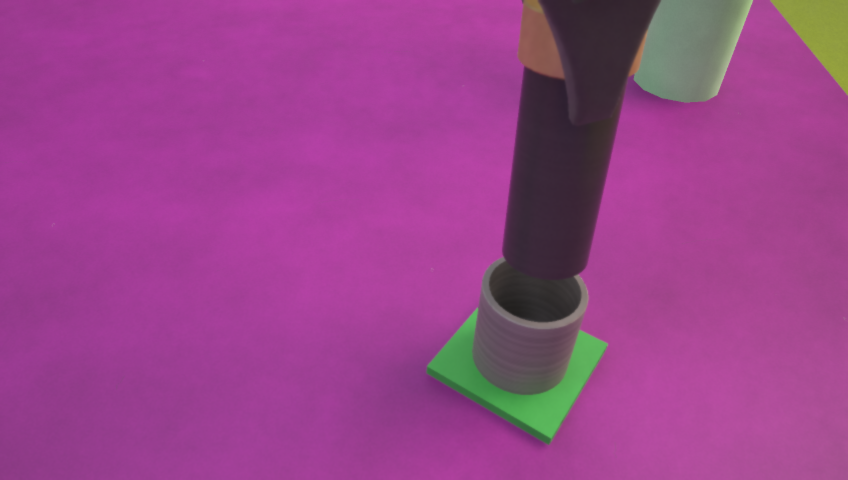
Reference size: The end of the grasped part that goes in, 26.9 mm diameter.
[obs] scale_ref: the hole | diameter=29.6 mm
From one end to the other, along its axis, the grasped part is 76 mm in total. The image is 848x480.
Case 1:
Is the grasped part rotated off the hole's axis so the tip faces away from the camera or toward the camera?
Toward
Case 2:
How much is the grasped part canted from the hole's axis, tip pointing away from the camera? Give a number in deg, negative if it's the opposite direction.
-5.8
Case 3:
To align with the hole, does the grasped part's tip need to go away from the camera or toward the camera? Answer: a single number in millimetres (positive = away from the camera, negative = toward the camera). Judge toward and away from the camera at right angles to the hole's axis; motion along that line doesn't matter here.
-4.4
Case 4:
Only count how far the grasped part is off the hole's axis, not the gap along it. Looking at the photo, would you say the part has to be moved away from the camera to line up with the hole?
No
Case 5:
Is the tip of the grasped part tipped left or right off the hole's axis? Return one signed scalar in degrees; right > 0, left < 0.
2.7
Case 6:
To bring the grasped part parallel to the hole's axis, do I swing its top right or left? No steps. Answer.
Right
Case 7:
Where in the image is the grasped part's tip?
[544, 253]
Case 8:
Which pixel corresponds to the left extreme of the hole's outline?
[490, 277]
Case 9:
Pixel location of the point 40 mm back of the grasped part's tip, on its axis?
[564, 136]
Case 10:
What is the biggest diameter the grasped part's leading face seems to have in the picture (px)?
87 px
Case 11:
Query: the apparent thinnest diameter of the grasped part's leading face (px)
49 px
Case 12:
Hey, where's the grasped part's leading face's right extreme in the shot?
[588, 261]
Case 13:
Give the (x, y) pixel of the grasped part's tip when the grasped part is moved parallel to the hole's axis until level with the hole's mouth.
[538, 278]
